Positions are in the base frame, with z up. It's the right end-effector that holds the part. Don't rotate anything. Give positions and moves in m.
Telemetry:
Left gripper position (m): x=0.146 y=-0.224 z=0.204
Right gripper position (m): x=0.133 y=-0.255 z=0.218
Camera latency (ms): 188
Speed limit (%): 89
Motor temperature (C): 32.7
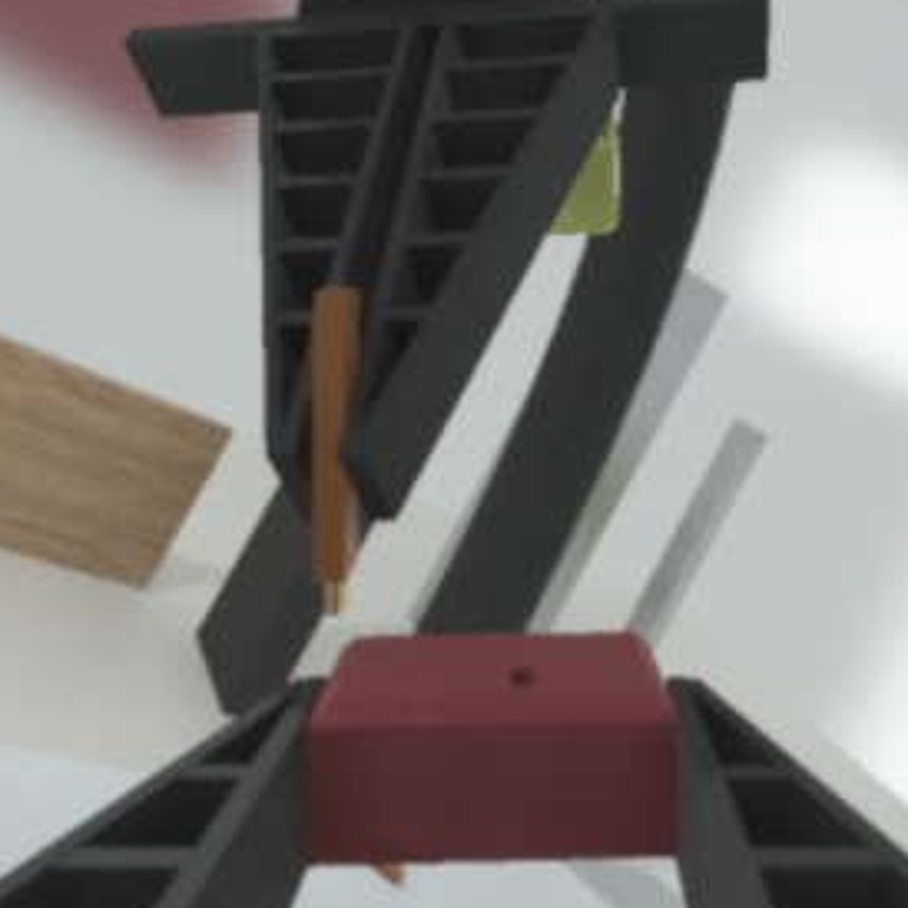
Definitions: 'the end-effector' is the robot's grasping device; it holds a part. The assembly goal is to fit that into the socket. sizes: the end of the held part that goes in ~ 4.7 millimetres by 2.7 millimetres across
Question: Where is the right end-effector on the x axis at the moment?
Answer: 0.133 m
